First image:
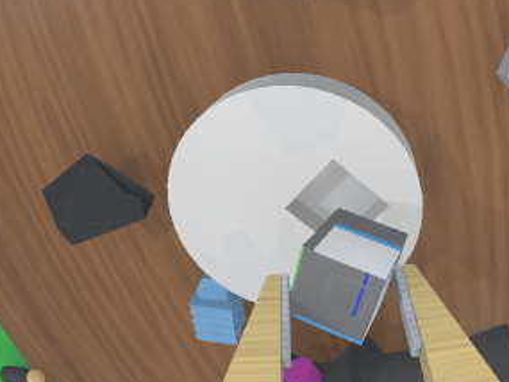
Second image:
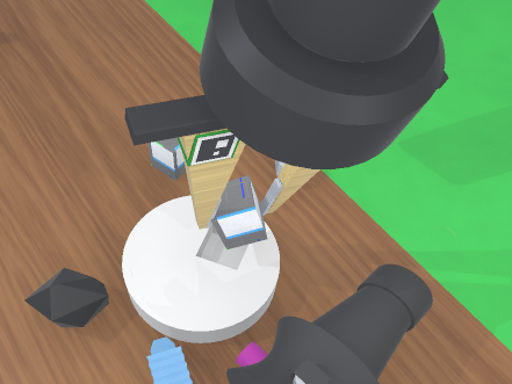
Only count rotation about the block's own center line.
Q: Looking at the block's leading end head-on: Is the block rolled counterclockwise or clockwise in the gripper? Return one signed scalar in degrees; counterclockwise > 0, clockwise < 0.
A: 17

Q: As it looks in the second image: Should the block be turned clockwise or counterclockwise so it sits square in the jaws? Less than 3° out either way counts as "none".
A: counterclockwise

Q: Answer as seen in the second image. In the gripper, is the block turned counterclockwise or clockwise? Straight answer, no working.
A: clockwise

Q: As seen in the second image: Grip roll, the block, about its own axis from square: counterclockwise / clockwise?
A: clockwise
